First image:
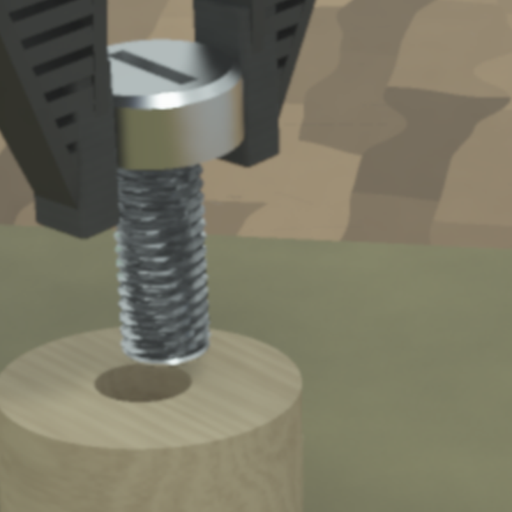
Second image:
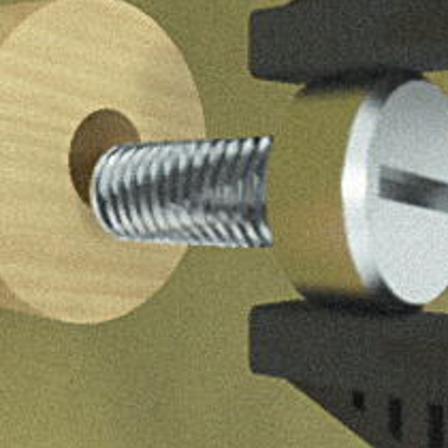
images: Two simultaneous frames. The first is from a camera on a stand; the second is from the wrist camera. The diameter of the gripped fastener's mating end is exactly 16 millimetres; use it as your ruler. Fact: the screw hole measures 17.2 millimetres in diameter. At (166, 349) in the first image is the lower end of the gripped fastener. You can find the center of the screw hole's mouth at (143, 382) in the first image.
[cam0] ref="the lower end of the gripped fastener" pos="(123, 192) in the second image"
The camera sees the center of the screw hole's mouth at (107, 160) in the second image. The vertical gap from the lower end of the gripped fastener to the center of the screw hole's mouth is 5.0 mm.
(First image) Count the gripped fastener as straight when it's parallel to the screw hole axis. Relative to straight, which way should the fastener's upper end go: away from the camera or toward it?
Its upper end should go away from the camera.
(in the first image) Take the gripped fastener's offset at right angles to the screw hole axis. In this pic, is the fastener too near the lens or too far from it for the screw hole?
Too far
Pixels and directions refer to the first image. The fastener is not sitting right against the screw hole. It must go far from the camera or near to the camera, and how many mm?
Near to the camera, by 3 mm.
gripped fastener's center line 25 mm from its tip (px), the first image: (159, 218)
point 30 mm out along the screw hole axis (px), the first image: (138, 221)
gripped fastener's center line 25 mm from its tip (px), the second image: (245, 192)
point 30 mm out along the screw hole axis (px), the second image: (252, 165)
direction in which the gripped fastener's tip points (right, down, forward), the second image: [-0.73, 0.00, 0.68]
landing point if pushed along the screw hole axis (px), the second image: (102, 190)
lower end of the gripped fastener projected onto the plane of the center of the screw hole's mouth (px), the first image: (167, 375)
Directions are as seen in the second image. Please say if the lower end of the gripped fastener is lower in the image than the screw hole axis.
yes
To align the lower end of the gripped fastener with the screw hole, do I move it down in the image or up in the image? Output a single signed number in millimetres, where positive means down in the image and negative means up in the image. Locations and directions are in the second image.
-5
